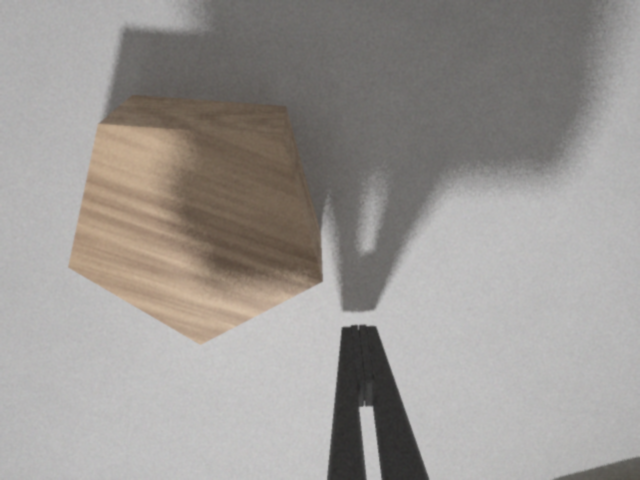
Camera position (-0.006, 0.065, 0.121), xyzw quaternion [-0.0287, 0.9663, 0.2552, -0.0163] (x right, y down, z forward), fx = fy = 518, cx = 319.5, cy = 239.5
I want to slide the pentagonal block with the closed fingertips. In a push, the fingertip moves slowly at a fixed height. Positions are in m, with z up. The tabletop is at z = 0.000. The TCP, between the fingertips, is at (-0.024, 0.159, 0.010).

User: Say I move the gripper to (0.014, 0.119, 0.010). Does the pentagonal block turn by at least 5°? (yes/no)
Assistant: yes

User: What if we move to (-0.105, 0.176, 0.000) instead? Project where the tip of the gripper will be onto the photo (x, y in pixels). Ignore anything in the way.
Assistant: (602, 368)

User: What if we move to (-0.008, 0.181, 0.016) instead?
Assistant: (296, 409)

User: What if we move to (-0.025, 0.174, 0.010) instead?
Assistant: (356, 377)

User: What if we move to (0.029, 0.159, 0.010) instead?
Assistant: (163, 328)
